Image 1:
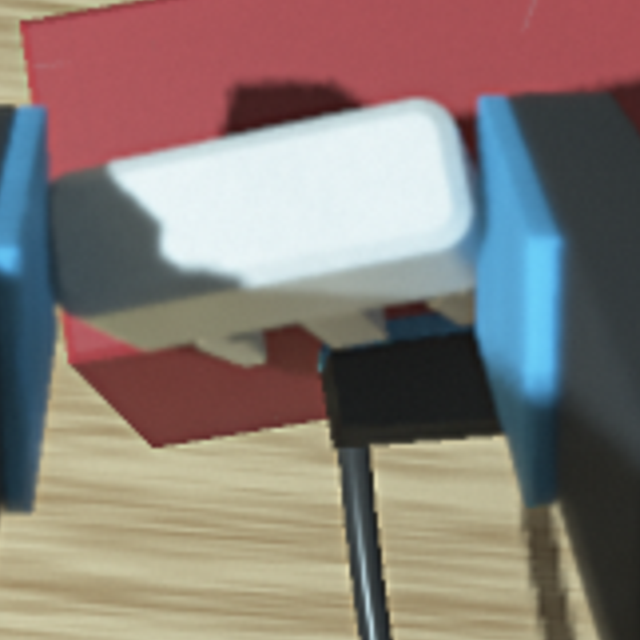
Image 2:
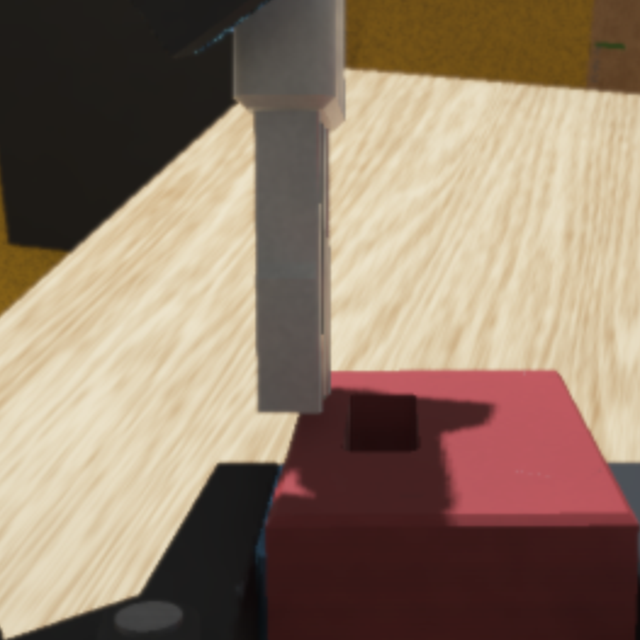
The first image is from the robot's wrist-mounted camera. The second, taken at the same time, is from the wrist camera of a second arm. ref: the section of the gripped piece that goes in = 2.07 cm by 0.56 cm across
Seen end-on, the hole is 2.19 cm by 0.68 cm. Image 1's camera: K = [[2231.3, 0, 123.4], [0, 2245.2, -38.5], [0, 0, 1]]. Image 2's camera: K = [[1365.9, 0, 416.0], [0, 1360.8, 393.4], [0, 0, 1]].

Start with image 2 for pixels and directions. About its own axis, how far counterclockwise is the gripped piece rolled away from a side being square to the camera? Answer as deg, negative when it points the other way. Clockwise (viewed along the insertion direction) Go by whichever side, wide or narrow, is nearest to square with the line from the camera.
-4.3
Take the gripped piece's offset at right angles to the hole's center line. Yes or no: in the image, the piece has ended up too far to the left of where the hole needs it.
Yes
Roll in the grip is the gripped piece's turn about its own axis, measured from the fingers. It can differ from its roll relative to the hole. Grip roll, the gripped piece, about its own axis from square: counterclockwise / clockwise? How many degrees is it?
counterclockwise, 8.3 degrees
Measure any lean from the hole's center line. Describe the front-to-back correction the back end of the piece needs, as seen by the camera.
Leaning toward the camera
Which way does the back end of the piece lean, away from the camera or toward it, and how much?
Away from the camera, 7.7 degrees.
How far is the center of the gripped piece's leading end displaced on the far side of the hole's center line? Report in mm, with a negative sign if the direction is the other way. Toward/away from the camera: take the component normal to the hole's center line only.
0.6
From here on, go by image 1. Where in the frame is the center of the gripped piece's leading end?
x=354, y=307
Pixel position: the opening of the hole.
x=338, y=207
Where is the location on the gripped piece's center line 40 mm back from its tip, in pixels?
x=261, y=220
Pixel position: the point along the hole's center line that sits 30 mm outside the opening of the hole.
x=333, y=117
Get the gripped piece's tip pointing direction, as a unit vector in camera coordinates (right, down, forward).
[0.23, 0.27, 0.93]
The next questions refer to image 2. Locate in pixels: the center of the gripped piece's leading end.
x=296, y=401
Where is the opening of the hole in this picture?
x=382, y=420
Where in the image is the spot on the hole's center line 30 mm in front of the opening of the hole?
x=380, y=96
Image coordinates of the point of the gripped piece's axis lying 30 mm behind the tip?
x=293, y=78
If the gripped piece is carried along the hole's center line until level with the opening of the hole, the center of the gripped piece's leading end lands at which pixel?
x=297, y=420
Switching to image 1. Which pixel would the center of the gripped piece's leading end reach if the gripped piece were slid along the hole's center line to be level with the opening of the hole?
x=354, y=310
